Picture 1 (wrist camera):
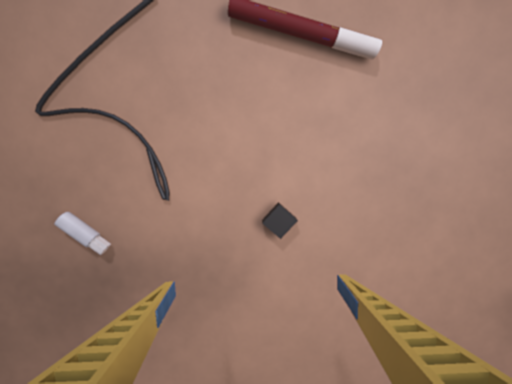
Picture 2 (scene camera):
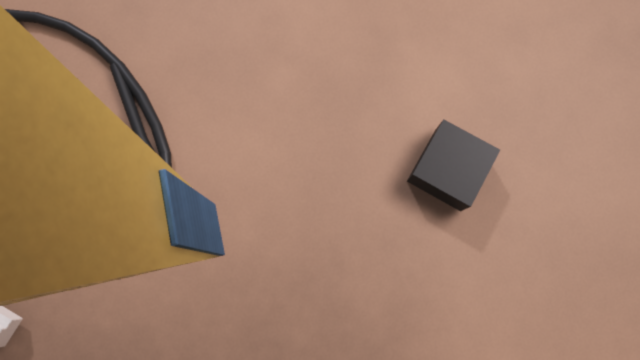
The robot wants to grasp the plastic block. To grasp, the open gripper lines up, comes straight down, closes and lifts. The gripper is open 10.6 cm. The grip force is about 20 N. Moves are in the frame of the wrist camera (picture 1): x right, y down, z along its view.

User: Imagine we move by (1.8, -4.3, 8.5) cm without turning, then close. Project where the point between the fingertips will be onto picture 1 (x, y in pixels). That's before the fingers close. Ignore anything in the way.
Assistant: (273, 209)

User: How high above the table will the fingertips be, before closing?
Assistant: 0.7 cm

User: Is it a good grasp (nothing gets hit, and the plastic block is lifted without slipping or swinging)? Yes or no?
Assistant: No

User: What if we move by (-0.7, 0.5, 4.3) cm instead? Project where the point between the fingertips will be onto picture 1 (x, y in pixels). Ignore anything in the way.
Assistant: (248, 270)
